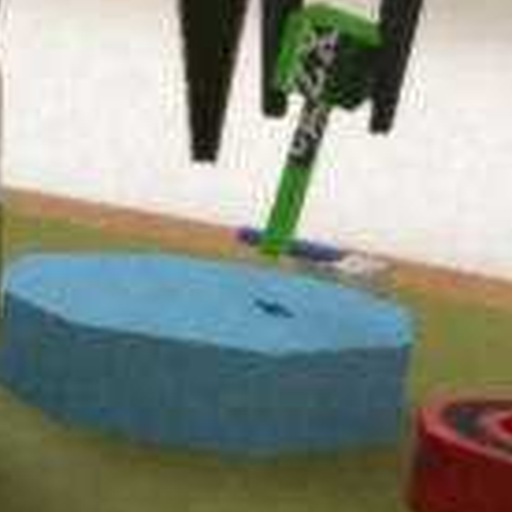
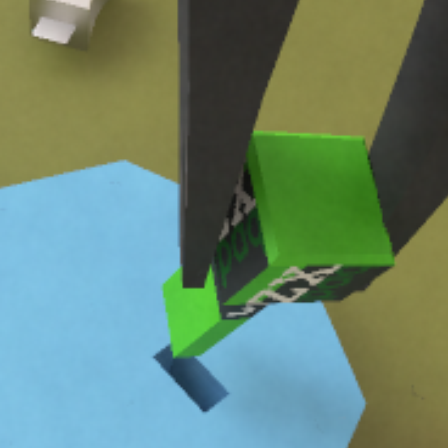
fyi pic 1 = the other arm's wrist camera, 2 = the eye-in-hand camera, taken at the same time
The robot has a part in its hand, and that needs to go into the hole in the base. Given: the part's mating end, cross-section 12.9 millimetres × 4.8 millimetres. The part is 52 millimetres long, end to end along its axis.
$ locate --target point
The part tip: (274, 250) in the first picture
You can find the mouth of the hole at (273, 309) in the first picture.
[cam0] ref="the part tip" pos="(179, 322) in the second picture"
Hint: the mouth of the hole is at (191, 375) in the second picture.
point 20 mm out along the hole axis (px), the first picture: (285, 215)
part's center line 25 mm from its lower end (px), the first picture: (307, 142)
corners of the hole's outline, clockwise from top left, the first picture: (250, 300), (277, 302), (297, 317), (269, 315)
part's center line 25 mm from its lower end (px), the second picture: (236, 270)
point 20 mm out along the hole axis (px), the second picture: (206, 323)
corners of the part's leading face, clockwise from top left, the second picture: (165, 291), (182, 291), (192, 352), (175, 353)
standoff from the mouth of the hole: 12 mm
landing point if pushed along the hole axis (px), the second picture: (171, 351)
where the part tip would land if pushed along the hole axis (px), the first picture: (267, 303)
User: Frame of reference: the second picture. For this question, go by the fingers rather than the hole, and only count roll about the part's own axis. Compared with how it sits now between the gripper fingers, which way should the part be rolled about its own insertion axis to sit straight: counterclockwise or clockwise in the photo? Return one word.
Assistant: clockwise
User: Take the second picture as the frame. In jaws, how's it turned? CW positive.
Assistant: -7°
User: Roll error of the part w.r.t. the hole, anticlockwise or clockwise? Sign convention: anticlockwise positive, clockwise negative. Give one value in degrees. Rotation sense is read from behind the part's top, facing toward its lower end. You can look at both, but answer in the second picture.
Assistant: -30
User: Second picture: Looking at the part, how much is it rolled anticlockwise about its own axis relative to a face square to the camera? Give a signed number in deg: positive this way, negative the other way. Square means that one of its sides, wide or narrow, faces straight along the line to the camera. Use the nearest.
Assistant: -36
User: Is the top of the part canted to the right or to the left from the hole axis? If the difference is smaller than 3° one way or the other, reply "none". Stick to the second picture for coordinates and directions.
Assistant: right
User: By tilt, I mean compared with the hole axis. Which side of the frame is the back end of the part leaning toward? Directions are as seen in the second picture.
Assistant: Right
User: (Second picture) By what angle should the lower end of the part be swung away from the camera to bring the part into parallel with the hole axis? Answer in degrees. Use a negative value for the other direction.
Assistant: -5
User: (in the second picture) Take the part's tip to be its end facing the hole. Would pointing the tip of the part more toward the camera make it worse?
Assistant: No
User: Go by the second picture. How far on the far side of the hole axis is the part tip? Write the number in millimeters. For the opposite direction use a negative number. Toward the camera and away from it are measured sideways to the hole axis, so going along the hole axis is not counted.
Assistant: +4
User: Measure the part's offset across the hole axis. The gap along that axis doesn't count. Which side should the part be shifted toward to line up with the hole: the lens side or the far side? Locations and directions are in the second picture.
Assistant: the lens side
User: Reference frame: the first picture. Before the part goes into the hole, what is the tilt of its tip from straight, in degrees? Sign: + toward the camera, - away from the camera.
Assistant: -13°
